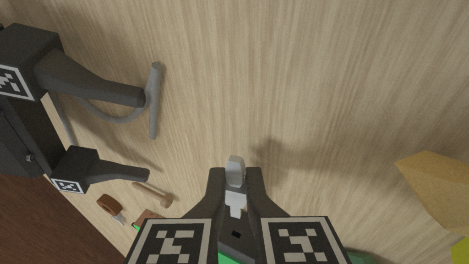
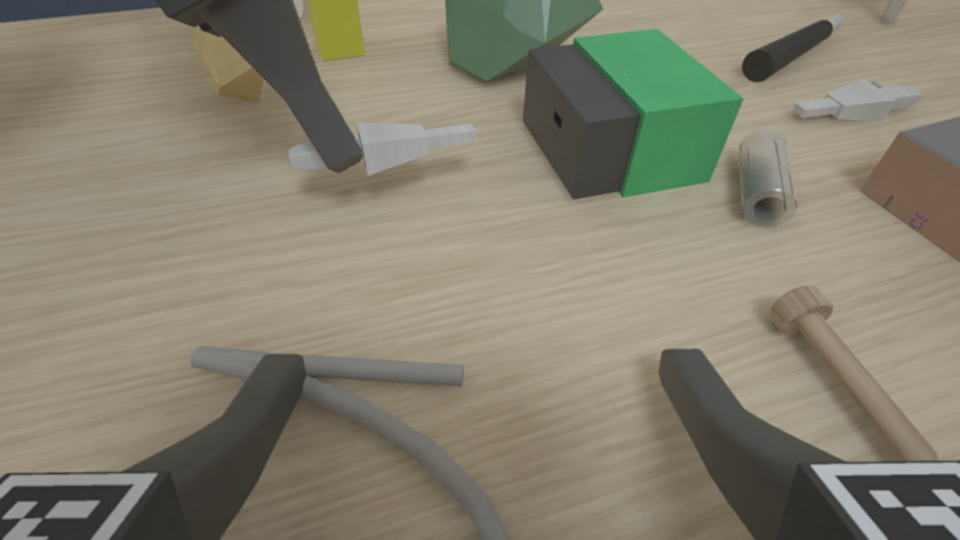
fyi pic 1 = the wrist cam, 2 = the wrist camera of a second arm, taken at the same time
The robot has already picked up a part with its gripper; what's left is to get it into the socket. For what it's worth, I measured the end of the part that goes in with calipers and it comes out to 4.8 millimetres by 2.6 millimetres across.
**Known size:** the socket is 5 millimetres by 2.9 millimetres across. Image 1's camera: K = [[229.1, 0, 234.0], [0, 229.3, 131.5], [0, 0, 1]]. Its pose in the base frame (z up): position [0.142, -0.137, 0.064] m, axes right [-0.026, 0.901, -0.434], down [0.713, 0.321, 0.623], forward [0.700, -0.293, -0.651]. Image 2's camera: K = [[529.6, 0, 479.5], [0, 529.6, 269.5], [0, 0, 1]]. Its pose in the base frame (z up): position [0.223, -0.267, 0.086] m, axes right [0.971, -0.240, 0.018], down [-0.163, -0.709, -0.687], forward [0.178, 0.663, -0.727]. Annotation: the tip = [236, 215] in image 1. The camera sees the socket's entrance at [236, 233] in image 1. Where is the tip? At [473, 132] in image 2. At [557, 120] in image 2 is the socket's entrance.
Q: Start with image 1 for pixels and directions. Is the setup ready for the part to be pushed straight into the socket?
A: Not yet. Roll the part 11° clockwise, as seen from its back end. Then guide it straight in.

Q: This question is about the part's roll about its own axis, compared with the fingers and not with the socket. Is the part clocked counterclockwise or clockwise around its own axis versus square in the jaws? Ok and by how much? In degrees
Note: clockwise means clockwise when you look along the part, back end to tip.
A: Unclear from this view: somewhere between 22° clockwise and 6° counterclockwise. I'd look again from closer, or from another side.
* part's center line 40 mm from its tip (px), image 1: [235, 164]
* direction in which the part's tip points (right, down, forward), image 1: [0.01, 0.73, 0.69]
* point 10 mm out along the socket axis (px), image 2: [519, 125]
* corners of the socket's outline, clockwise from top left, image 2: [554, 110], [561, 120], [560, 130], [552, 120]
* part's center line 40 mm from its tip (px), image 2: [305, 156]
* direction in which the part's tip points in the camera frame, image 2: [0.96, -0.19, 0.21]
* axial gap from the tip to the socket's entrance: 22.0 mm
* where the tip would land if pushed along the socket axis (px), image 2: [557, 120]
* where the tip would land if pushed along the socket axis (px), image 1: [236, 233]

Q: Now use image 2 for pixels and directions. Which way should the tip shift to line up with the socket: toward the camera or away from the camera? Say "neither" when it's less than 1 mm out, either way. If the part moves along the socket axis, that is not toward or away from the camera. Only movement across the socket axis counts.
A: neither
